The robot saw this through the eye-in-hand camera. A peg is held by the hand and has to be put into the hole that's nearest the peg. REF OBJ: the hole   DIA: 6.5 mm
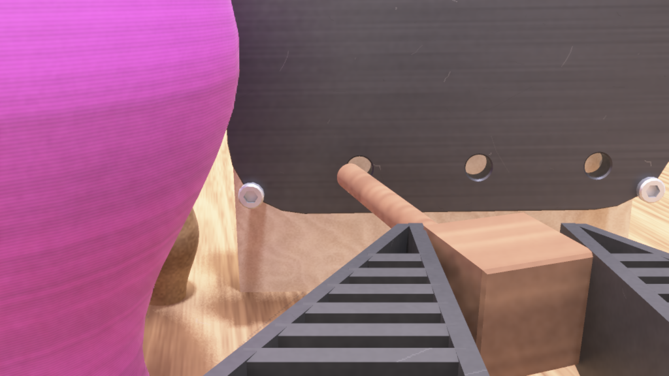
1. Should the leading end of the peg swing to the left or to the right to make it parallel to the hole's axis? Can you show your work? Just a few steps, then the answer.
Leading end at (349, 176)
50 mm back along its center line: (456, 259)
If it were straight, that would be at (357, 255)
The difference has a component of 101.0 px to the right
At about 6.0 px/mm, that's 101.0 / 6.0 = 16.8 mm
Its back end leans asin(16.8 / 50) = 20° that way, so its leading end points to the left
Answer: right

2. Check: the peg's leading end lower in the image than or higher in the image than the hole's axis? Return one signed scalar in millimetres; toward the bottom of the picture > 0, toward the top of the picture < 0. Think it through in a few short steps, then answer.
Leading end at (349, 176), hole at (359, 169)
Gap along the axis ≈ 10.7 mm
Pushed straight in, it lands at (348, 165)
Its miss has a component of 4.1 px toward the top of the picture
Scale that way ≈ 3.83 px/mm
Offset = 4.1 / 3.83 = 1.1 mm
Answer: -1.1

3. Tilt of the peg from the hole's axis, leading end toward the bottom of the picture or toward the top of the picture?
up

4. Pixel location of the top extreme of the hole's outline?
(359, 156)

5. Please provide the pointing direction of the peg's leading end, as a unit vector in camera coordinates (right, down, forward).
[-0.33, -0.29, 0.90]

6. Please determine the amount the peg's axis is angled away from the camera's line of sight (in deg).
27

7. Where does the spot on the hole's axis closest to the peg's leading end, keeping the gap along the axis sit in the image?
(361, 180)
